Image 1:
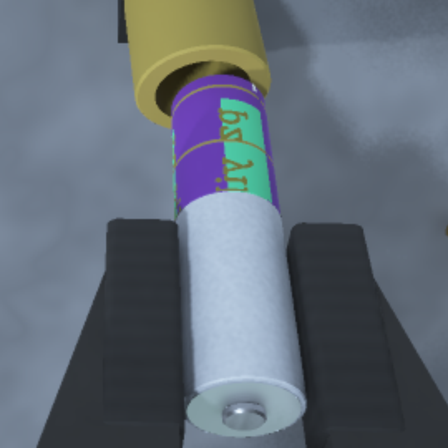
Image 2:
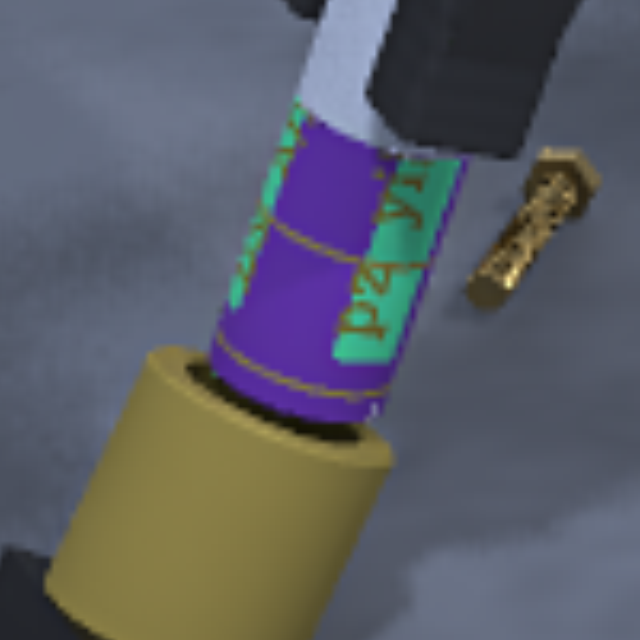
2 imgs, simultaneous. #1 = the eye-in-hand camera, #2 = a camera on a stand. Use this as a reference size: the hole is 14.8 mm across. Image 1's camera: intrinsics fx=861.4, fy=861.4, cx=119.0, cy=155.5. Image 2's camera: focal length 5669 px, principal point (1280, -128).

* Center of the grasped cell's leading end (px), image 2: (295, 384)
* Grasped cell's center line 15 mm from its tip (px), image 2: (354, 213)
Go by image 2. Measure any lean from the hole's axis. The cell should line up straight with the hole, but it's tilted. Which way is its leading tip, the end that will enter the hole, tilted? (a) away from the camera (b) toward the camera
a
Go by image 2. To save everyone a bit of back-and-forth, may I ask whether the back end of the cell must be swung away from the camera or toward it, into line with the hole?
Away
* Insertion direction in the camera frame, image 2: [-0.42, 0.90, 0.05]
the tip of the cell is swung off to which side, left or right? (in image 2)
right
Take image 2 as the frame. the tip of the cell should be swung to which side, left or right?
left
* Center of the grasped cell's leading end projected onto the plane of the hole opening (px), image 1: (216, 101)
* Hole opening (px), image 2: (273, 403)
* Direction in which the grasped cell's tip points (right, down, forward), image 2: [-0.35, 0.91, 0.23]
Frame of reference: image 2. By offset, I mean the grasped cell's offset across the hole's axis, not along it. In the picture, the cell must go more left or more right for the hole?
More left
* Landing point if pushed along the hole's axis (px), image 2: (287, 400)
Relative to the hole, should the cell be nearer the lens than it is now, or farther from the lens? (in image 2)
Nearer
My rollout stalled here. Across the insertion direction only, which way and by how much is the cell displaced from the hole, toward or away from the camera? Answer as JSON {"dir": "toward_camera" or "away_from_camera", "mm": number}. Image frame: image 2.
{"dir": "away_from_camera", "mm": 3.1}
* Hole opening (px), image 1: (203, 92)
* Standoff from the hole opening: 1.4 mm
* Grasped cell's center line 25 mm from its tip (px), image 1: (228, 236)
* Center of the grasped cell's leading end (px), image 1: (217, 108)
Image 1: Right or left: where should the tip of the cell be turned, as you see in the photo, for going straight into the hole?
left
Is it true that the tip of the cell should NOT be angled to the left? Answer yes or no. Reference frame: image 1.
no
